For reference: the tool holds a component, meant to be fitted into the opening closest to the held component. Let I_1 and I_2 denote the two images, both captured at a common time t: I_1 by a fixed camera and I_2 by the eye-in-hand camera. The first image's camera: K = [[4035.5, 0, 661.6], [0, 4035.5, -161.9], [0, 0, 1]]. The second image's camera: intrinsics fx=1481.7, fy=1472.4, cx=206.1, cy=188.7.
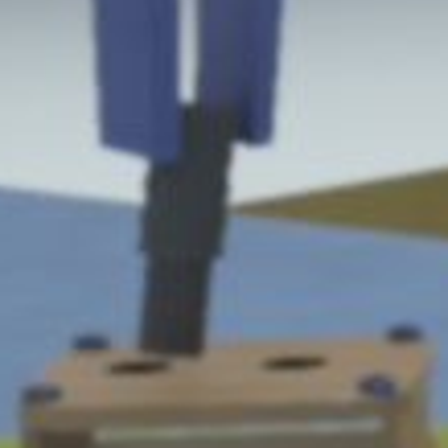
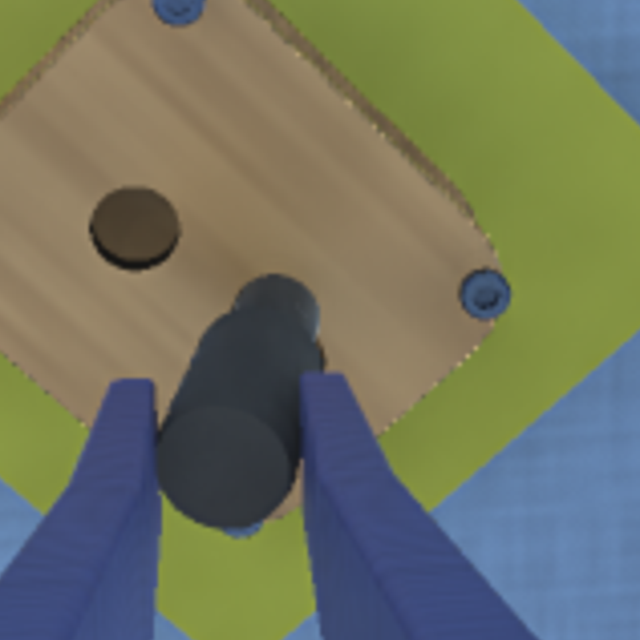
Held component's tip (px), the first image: [169, 354]
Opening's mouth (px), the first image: [138, 367]
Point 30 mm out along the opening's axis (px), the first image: [130, 191]
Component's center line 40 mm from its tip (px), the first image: [194, 116]
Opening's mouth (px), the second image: [281, 362]
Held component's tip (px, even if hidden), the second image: [276, 313]
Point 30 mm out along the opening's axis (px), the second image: [295, 470]
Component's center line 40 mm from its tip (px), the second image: [225, 457]
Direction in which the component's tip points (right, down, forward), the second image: [0.17, -0.29, 0.94]
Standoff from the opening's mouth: 3.0 mm
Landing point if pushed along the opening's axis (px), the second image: [275, 305]
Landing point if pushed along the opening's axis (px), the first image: [170, 372]

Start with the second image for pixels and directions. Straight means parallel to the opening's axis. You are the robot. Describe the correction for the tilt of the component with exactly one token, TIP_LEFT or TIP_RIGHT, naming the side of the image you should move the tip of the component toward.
TIP_LEFT

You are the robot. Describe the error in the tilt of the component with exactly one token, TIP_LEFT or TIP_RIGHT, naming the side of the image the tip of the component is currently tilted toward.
TIP_RIGHT

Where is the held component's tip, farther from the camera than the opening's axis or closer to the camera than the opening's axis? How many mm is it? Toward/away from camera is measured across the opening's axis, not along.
Closer, 8.2 mm

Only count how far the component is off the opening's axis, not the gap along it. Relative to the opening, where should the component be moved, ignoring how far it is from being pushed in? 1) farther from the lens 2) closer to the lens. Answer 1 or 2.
1
